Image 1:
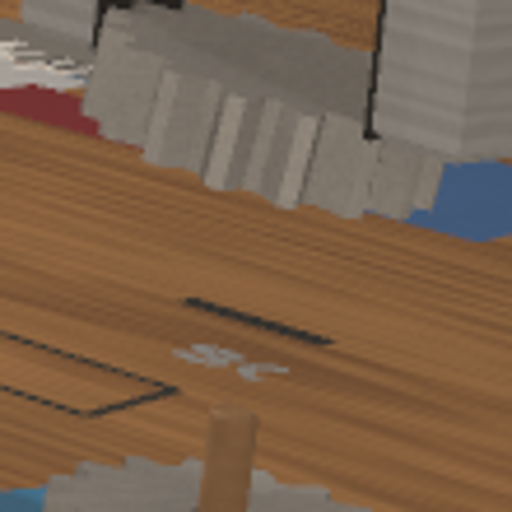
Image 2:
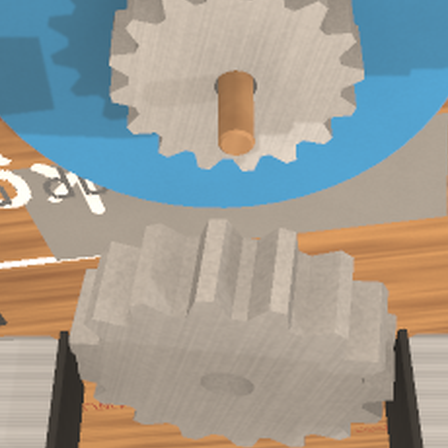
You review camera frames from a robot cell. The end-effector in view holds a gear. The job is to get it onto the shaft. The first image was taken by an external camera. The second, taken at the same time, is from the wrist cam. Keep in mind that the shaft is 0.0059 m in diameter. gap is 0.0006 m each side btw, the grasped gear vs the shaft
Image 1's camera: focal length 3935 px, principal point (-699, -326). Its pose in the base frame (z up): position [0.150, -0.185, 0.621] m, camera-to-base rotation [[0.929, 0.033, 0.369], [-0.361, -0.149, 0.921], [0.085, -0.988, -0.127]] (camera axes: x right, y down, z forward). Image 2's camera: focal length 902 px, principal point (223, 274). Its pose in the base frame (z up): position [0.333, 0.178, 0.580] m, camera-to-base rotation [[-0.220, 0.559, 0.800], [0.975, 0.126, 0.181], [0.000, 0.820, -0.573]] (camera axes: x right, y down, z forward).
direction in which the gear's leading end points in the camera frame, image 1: [-0.20, 0.96, 0.20]
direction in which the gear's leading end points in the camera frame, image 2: [0.13, -0.84, 0.52]
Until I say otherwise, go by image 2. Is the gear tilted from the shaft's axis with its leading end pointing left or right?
right
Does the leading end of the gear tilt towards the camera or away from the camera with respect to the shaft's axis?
towards
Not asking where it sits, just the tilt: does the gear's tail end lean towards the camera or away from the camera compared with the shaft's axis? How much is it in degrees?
3° away
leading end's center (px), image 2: (238, 310)
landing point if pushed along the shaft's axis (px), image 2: (236, 137)
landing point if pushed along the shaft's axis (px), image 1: (224, 411)
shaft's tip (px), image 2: (236, 145)
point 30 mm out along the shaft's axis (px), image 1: (263, 171)
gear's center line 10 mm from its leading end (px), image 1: (276, 73)
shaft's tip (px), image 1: (234, 409)
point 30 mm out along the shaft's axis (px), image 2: (238, 301)
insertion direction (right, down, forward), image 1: [-0.09, 0.99, 0.13]
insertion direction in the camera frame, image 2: [0.00, -0.82, 0.57]
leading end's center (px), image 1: (255, 150)
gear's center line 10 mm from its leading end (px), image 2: (228, 375)
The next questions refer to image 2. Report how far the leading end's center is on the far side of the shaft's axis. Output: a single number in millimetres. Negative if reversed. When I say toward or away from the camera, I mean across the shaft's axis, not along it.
-1.8
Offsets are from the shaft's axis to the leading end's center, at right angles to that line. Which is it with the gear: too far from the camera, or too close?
Too close to the camera, 1.8 mm.
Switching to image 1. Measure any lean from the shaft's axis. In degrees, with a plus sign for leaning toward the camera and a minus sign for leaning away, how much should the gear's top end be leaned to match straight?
-3°
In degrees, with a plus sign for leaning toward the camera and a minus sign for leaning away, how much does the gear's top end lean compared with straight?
+3°
